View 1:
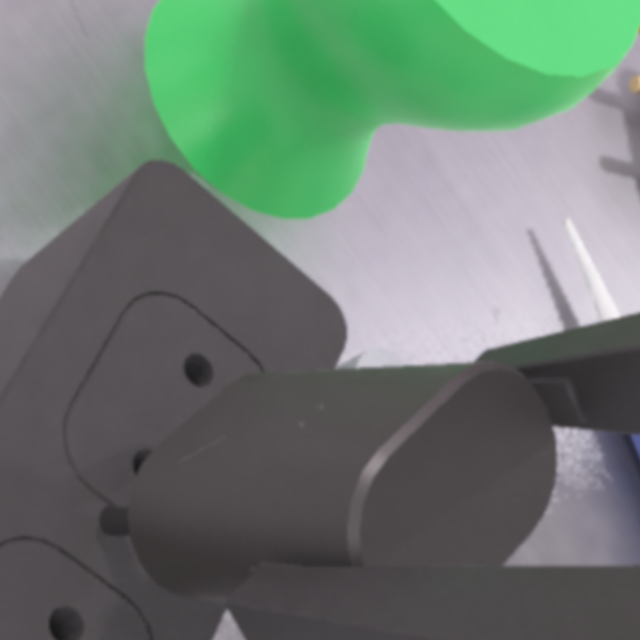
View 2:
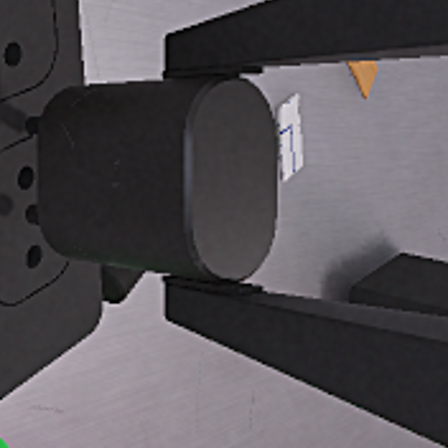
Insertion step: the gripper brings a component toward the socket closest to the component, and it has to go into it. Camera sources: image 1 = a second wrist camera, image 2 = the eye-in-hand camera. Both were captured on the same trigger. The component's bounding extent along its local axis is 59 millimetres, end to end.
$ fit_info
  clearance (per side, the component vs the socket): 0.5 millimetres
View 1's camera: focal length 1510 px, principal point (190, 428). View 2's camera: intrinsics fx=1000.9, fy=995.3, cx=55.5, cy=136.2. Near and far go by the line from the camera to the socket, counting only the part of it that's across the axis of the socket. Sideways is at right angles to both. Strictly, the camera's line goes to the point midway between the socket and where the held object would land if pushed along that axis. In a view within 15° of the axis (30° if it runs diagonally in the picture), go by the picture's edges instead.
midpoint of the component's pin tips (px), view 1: (156, 479)
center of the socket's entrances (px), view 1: (174, 417)
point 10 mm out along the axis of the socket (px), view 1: (211, 396)
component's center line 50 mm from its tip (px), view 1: (404, 491)
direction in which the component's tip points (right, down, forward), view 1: [-0.59, 0.00, 0.81]
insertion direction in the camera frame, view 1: [-0.54, 0.29, 0.79]
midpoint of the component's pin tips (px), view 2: (32, 169)
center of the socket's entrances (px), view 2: (30, 217)
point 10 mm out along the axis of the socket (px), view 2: (65, 226)
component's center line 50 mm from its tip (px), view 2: (196, 177)
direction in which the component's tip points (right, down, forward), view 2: [-0.59, 0.00, 0.81]
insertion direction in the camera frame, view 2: [-0.77, -0.14, 0.62]
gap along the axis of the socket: 0.0028 m
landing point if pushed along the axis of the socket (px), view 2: (22, 167)
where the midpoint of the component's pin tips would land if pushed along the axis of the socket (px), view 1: (145, 484)

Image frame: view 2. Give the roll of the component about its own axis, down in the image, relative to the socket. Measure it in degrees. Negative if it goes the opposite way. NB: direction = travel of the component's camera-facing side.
-17

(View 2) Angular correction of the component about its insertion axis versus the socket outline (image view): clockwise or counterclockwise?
counterclockwise

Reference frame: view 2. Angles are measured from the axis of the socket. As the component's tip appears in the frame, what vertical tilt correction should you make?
Tip tilted up

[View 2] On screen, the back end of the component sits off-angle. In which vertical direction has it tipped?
Up

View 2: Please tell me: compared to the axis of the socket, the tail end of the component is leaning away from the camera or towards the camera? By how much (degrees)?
towards, 16 degrees

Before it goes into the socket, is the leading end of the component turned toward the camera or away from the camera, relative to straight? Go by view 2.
away

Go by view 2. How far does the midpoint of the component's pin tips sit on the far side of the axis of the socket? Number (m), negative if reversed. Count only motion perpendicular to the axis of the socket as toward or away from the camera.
-0.0066

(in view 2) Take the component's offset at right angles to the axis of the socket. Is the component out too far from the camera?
No

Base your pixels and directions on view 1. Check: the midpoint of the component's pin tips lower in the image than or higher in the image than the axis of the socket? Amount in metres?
lower, 0.0067 m

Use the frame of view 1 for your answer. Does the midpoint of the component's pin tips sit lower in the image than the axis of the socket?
yes
